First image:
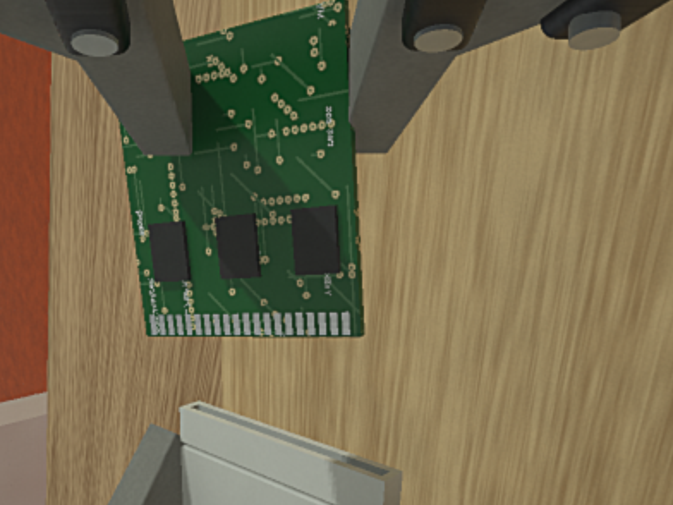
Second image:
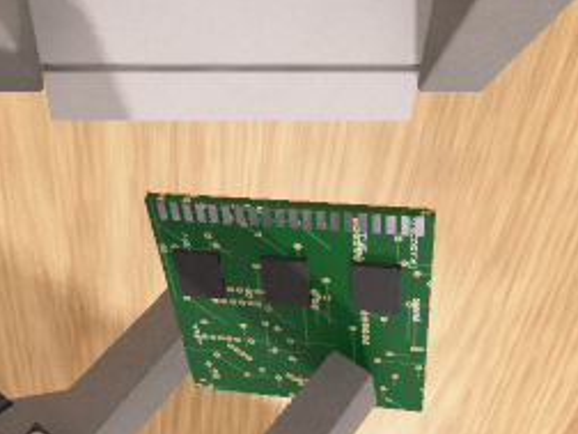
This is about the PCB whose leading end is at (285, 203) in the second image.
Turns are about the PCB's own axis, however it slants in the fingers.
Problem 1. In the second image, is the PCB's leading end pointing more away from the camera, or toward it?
toward

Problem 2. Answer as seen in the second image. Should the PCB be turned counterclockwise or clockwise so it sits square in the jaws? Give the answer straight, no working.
clockwise

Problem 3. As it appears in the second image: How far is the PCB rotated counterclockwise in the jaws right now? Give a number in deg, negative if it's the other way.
29.4

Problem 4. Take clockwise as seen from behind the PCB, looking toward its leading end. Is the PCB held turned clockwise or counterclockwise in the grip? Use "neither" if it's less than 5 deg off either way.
clockwise

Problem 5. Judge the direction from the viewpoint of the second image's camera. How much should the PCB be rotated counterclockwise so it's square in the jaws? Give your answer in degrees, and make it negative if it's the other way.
-29.4
